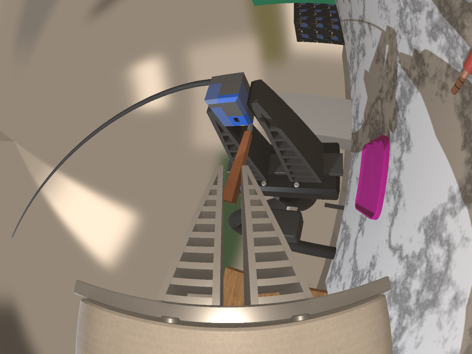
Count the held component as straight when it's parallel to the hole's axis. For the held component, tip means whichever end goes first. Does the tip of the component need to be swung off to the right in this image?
No.
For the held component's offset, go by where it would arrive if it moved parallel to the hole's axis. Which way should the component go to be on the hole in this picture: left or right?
left
